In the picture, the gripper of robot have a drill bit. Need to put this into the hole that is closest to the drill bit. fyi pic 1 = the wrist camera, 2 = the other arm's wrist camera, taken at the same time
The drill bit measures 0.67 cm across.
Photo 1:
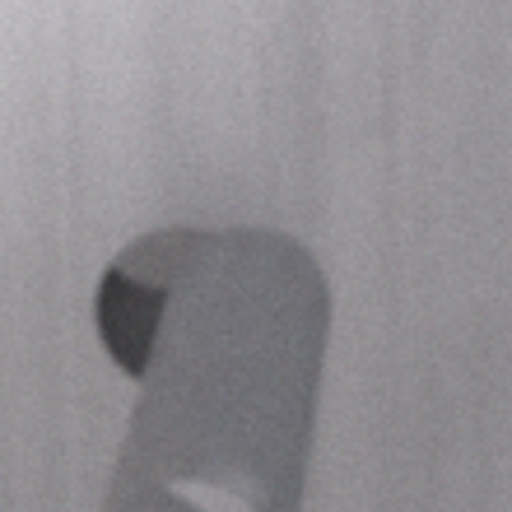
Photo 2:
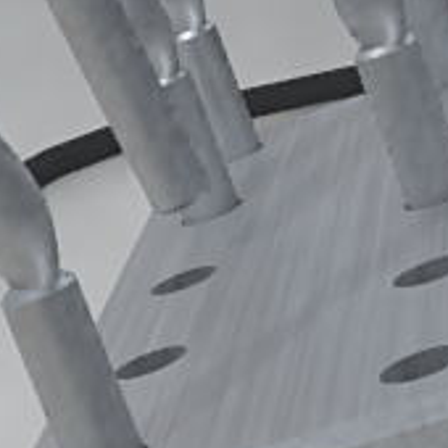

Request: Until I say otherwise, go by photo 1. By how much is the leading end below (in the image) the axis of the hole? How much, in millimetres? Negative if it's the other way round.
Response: -2.1
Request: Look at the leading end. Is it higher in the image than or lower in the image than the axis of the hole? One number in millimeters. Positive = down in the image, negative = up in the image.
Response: -2.1
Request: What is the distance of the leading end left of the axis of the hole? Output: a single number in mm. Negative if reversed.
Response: -2.6
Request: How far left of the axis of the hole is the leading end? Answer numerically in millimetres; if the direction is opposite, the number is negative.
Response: -2.6
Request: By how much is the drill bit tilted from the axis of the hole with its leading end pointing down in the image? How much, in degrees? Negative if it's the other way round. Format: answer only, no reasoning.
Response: -1
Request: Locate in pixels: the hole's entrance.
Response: (180, 309)
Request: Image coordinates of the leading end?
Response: (251, 301)
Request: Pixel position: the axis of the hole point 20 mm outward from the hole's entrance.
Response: (199, 425)
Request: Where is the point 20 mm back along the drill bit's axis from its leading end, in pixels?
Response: (222, 425)
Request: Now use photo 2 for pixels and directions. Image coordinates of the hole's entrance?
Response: (183, 280)
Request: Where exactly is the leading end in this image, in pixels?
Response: (185, 202)
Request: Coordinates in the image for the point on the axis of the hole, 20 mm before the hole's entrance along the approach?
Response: (114, 100)
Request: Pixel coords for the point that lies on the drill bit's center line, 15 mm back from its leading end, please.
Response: (119, 73)
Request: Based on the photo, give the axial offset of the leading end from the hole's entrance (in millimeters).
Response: 7.2
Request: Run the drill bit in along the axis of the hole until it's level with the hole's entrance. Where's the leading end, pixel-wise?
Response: (210, 267)
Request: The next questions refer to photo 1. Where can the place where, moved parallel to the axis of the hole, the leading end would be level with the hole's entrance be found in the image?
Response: (242, 264)
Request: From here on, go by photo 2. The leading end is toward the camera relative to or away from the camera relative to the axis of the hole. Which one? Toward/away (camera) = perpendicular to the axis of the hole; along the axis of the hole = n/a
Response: Away
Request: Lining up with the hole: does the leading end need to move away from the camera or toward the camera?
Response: Toward
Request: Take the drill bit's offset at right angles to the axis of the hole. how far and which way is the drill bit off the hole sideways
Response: 3.1 mm right
